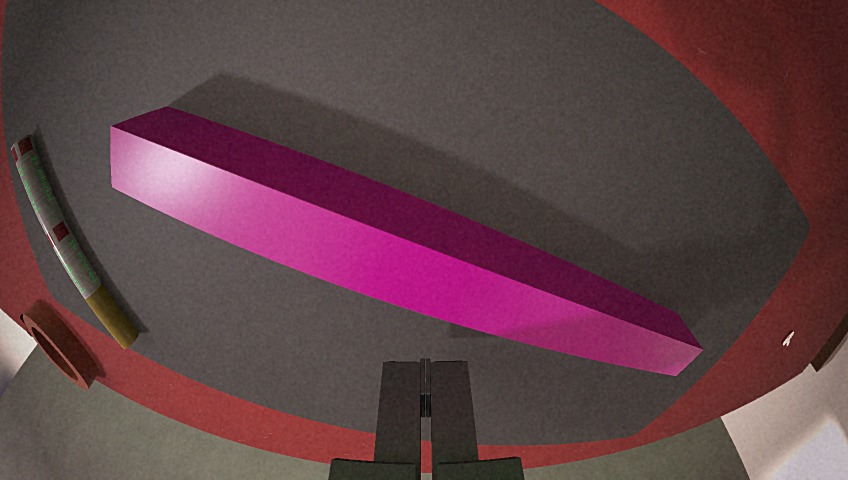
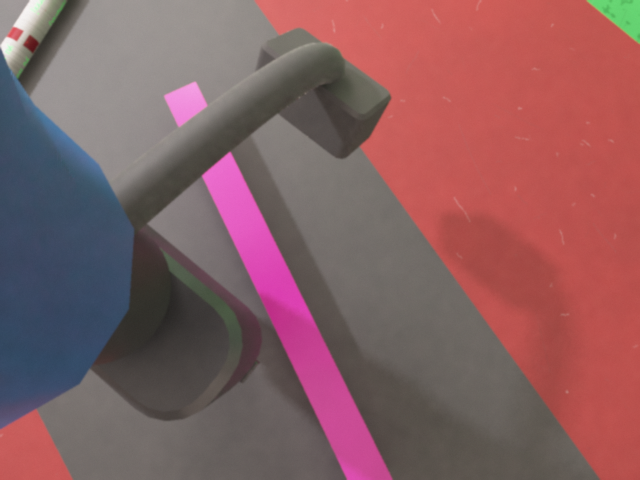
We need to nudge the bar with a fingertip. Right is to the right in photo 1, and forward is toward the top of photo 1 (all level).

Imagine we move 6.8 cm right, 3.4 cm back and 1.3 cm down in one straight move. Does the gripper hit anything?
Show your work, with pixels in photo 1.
Path of the gripper's tip: [425, 372] to [562, 381]
Height above the table: 2.2 cm to 0.9 cm
Nothing is in the way.
Answer: No.

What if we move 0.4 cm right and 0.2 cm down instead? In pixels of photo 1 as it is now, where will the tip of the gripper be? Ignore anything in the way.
[435, 367]

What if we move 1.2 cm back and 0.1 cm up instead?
[426, 390]

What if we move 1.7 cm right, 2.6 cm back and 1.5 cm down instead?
[461, 376]
